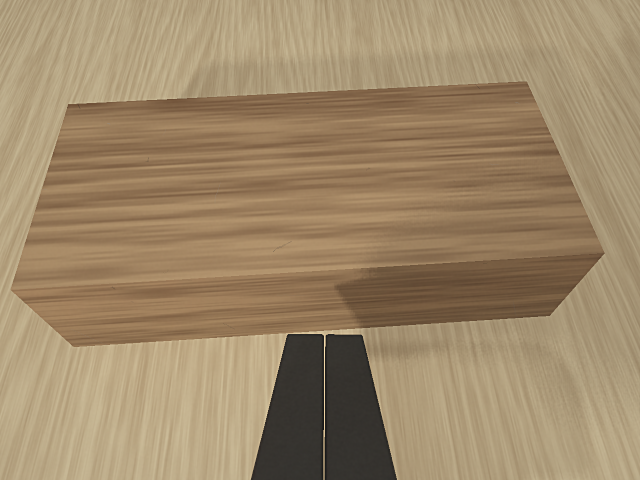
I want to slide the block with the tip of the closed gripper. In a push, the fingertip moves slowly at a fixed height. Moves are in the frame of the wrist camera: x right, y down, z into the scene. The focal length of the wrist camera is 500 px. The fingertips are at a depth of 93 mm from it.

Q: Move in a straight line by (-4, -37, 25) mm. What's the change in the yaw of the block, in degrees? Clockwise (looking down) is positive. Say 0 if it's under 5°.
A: 0
